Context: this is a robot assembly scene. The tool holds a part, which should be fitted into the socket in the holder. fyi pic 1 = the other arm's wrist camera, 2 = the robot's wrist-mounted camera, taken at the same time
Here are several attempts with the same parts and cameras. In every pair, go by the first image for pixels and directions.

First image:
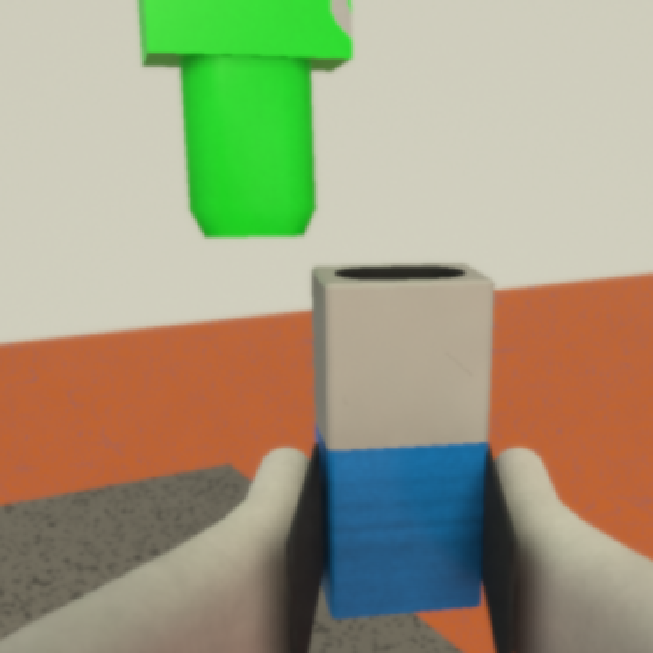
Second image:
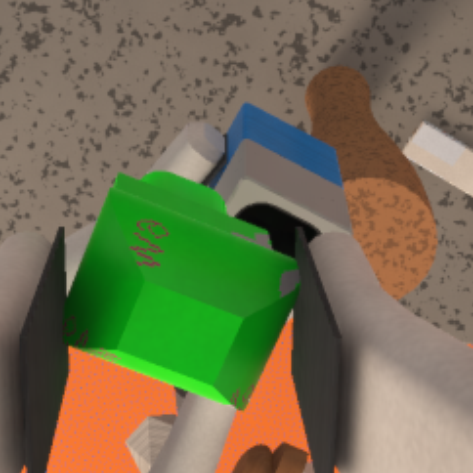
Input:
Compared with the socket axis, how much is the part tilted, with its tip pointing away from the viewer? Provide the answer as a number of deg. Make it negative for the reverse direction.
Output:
-7
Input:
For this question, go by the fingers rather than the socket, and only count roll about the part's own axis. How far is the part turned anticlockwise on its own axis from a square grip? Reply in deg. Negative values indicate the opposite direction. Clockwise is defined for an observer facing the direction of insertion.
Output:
-22
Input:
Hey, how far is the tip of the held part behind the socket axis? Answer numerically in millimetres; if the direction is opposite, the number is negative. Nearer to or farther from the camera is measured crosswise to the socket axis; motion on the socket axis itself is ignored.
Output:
-2.1

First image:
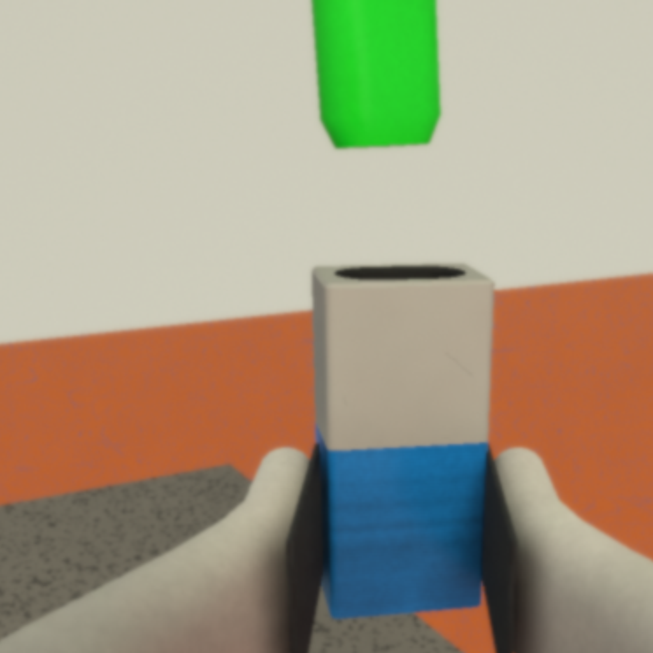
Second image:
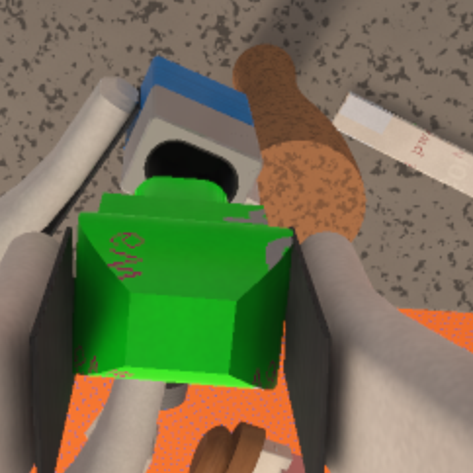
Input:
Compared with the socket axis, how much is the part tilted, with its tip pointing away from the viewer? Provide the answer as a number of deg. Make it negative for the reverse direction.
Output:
-4
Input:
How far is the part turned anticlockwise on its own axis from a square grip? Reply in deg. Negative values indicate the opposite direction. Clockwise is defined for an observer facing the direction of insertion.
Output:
-5
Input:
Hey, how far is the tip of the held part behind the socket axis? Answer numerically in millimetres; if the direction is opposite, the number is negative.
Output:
-0.5

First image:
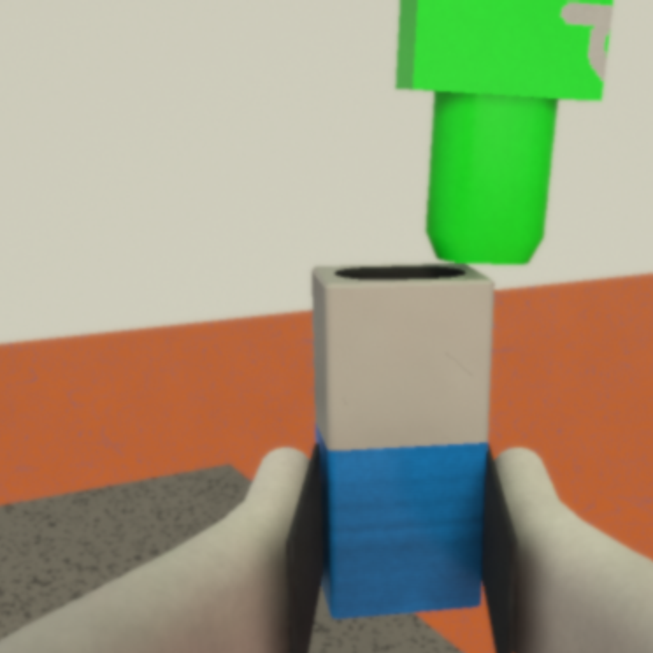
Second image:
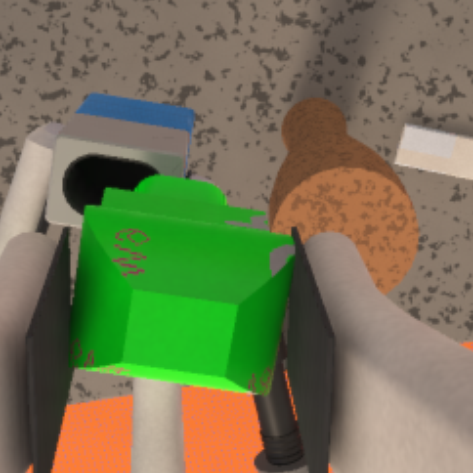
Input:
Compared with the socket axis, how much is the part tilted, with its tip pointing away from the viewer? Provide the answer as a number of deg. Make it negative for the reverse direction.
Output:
0
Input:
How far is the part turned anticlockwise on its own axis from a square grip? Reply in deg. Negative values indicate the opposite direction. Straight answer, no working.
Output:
-9
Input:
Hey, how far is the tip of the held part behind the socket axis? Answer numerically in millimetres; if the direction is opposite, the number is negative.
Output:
2.4
